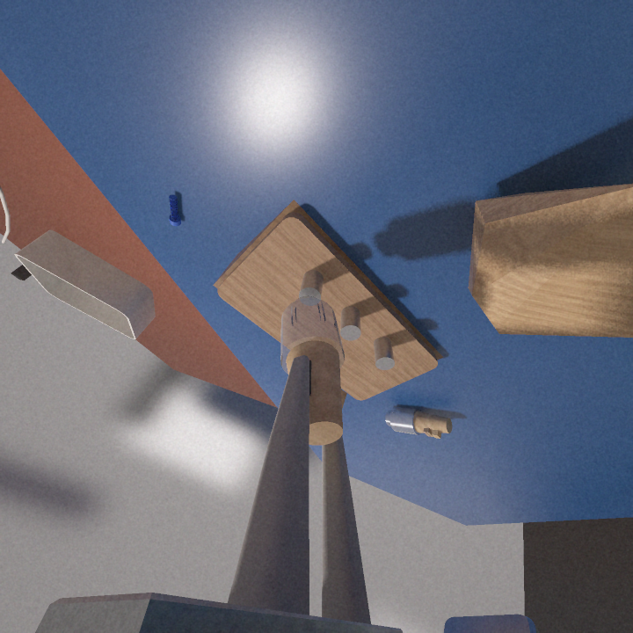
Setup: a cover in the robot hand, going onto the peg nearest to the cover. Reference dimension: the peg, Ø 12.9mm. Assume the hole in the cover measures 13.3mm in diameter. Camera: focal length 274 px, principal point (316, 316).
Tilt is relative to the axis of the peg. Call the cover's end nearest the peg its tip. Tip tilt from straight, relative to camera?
3.0° away from the camera.
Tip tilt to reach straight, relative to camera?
3.0° toward the camera.
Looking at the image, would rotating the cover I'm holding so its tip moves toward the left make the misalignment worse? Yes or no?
Yes
